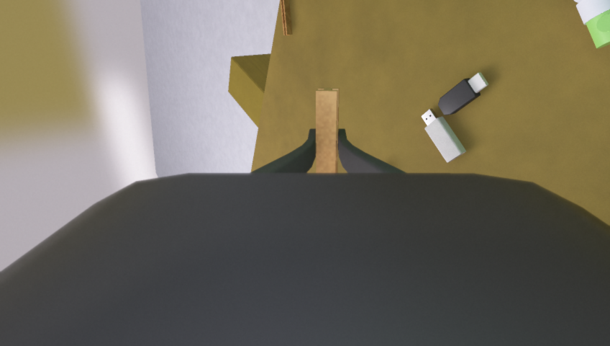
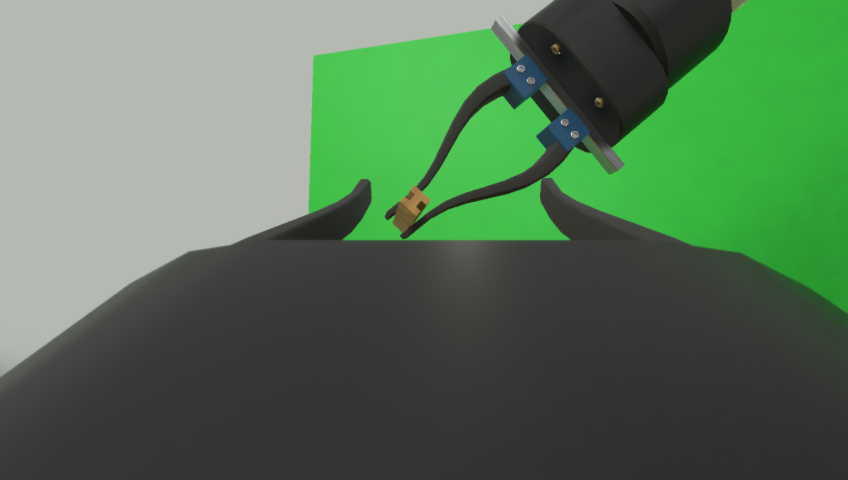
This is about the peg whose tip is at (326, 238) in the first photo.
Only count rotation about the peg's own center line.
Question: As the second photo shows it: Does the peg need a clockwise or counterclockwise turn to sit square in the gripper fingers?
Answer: clockwise

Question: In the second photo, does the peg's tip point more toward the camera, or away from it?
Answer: toward

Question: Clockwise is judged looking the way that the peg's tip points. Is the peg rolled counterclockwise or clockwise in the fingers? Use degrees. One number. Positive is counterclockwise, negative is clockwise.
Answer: -8
